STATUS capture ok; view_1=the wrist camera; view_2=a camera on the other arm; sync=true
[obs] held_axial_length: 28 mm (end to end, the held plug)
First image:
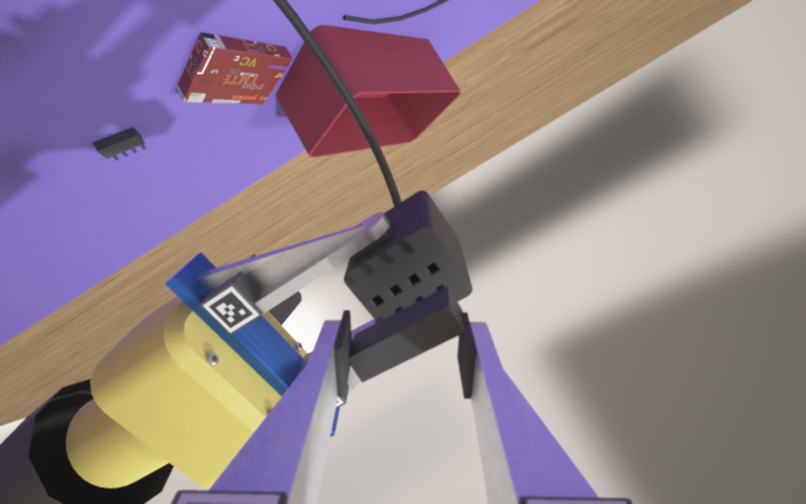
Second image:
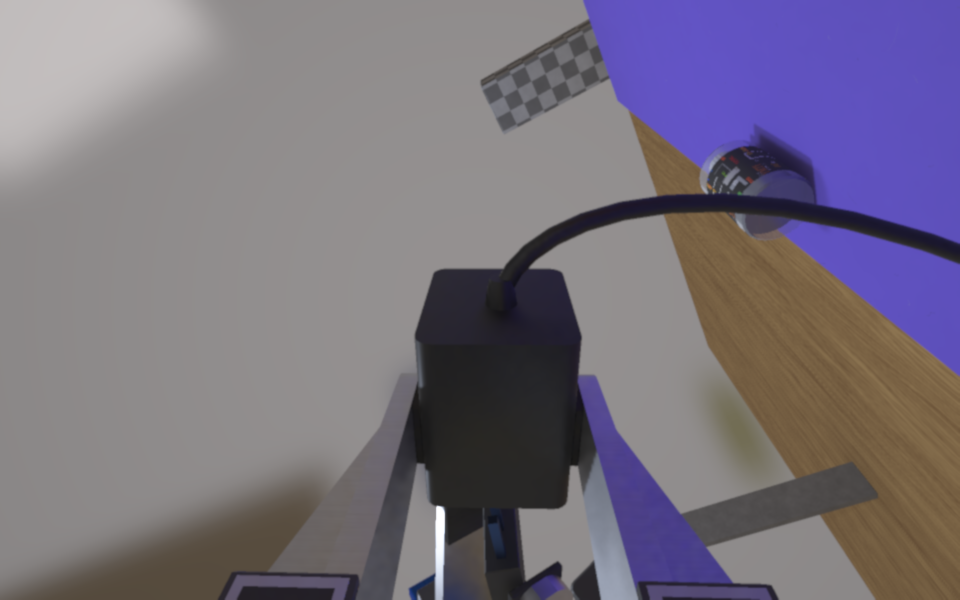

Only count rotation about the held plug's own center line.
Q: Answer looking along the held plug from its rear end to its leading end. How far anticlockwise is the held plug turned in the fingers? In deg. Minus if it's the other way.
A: +32
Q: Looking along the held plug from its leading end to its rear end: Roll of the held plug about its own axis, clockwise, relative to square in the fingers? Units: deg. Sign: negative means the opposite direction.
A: +32
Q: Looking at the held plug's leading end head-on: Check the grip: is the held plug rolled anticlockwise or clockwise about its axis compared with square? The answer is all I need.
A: clockwise
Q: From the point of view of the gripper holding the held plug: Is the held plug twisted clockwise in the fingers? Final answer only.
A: no
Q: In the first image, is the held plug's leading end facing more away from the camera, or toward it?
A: away
